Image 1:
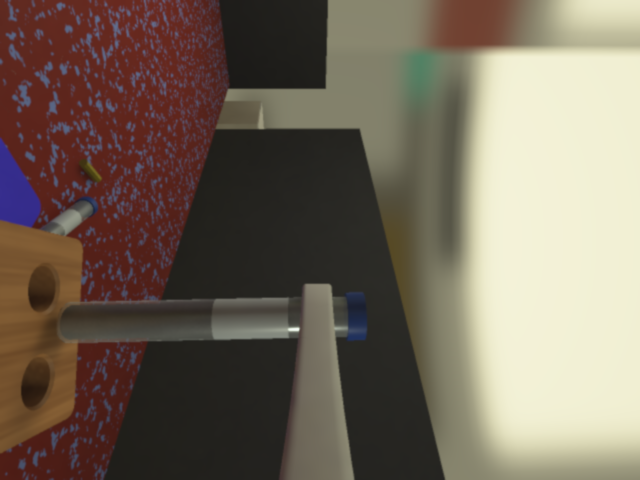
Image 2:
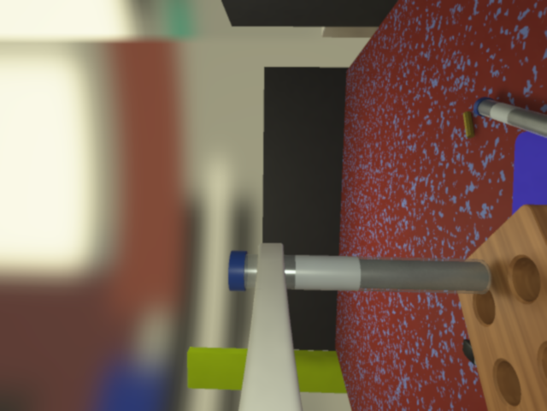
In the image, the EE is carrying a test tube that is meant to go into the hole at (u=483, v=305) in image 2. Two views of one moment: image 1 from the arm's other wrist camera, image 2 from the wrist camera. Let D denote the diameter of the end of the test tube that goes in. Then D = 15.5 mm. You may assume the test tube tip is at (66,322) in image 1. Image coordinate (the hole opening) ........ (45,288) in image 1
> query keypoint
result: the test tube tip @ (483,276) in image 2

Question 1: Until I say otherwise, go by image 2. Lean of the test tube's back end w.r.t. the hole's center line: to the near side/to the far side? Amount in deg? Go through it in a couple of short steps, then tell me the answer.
If it were straight, the test tube would be seen about 62° from end-on
It's seen about 62° from end-on
Its back end leans 62 - 62 = 0°
Final answer: 0 degrees
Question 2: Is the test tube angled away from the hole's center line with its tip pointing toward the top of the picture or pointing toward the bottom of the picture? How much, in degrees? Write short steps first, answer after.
Tip at (483,276)
50 mm back along its center line: (372,273)
If it were straight, that would be at (372,273)
The difference has a component of 0.0 px toward the bottom of the picture
At about 2.22 px/mm, that's 0.0 / 2.22 = 0.0 mm
Its back end leans asin(0.0 / 50) = 0° that way
Final answer: 0 degrees
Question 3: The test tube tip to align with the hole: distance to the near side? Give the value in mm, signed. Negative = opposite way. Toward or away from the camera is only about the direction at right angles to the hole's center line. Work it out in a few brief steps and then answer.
Image 2: tip at (483,276), hole at (483,305)
Image 1: tip at (66,322), hole at (45,288)
Let g be the gap along the axis, d the offset away from image 2's camera, and s the offset downward in image 2
s ≈ -13.1 mm
In image 2 it looks -1.3 mm out along the axis: 0.88 g + 0.47 d + 0.02 s = -1.3
In image 1 it looks 13.0 mm across the axis (down is positive): -0.93 d - 0.38 s = 13.0
Solving: g = 3.4 mm, d = -8.6 mm
Final answer: -8.6
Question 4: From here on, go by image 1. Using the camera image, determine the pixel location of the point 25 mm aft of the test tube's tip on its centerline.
(132,321)
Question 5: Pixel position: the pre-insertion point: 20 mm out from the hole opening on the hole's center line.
(100,287)
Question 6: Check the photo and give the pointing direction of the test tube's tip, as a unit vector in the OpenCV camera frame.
[-1.00, 0.01, -0.04]
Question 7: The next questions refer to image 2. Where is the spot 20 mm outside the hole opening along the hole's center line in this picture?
(440,304)
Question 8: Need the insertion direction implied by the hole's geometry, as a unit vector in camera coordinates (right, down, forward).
[1.00, 0.02, -0.03]
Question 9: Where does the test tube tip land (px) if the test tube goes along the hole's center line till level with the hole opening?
(490,276)
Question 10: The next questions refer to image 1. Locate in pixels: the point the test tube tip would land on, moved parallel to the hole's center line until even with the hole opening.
(57,322)
